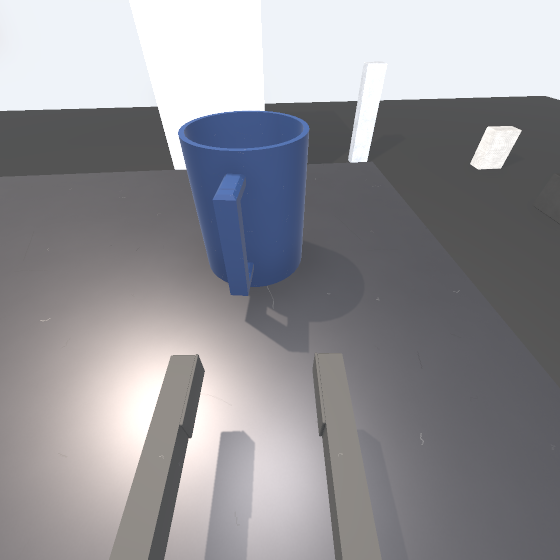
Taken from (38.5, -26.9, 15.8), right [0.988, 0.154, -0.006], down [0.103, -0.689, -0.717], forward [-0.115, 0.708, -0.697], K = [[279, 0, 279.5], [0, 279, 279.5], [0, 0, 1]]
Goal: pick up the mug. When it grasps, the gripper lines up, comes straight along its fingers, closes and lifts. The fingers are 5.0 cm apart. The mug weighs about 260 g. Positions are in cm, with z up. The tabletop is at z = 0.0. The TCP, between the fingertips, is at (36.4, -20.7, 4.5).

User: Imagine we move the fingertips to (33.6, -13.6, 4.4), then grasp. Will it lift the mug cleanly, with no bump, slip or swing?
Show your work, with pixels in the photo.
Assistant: Open fingertips: (199, 257) and (277, 256)
Their height above the table: 4.4 cm
Way in: clear.
The fingers overlap it by 1.2 cm from their tips.
Width at the pads: 1.2 cm
Once gripped, the pads press on it head-on.
Weight: about 260 g
Center of mass: (250, 213)
The pads can hold that.
Answer: Yes.

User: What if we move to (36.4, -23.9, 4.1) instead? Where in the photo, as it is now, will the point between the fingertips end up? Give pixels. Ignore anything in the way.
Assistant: (240, 443)

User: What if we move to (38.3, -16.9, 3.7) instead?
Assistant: (305, 313)
